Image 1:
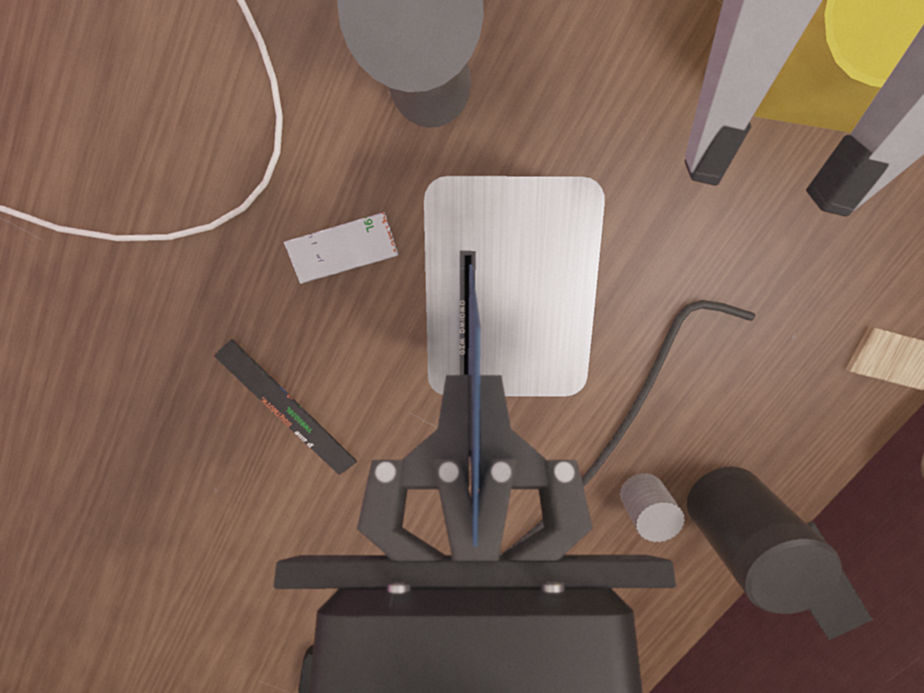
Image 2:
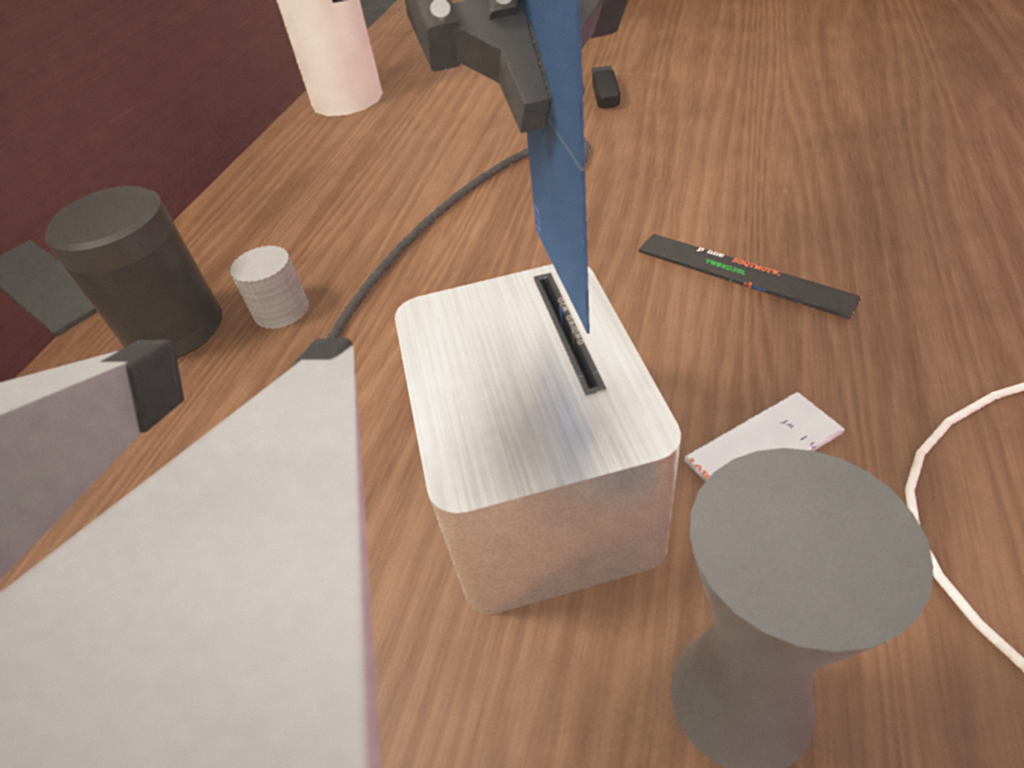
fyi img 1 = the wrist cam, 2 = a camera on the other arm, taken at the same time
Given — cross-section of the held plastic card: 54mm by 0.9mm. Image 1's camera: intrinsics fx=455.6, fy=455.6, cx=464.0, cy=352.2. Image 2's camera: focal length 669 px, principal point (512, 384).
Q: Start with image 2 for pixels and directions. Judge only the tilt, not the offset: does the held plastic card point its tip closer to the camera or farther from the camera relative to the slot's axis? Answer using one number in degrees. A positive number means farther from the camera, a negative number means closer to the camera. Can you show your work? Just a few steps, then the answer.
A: If it were straight, the held plastic card would be seen about 52° from end-on
It's seen about 52° from end-on
Its back end leans 52 - 52 = 0°
Answer: 0
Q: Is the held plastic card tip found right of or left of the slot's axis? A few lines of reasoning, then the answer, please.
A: Tip at (560, 277), slot at (566, 327)
Gap along the axis ≈ 20.5 mm
Pushed straight in, it lands at (564, 327)
Its miss has a component of 2.4 px left
Scale that way ≈ 3.07 px/mm
Offset = 2.4 / 3.07 = 0.8 mm
Answer: left
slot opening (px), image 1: (467, 321)
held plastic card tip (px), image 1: (470, 335)
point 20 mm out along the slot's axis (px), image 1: (468, 334)
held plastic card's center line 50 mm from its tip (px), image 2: (549, 118)
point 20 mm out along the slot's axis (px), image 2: (563, 278)
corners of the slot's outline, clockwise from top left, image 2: (539, 278), (547, 276), (598, 385), (589, 387)
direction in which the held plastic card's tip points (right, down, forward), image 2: [0.11, 0.68, 0.72]
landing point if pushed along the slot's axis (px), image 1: (469, 321)
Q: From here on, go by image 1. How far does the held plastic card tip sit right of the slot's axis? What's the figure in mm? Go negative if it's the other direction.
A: 0.8
